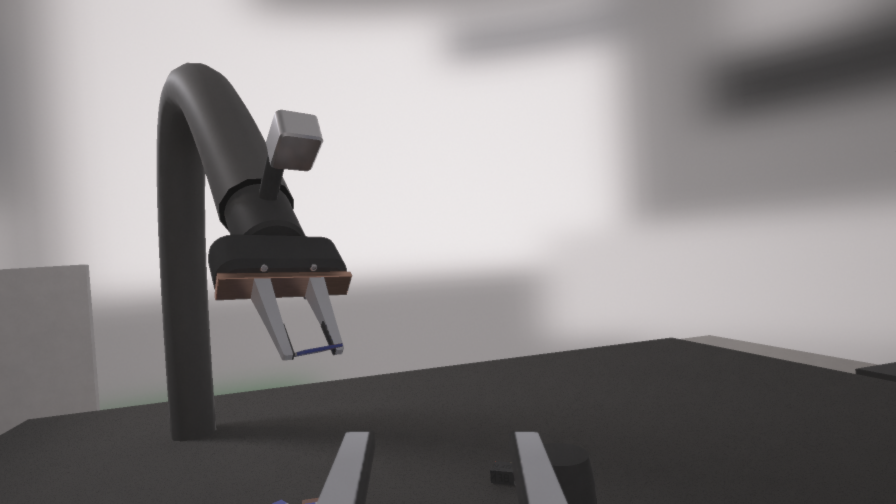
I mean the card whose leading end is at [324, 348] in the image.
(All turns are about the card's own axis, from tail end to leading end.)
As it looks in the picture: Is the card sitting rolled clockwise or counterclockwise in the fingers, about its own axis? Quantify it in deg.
Counterclockwise, 4°
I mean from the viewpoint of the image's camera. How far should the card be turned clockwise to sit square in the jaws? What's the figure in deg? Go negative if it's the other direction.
4
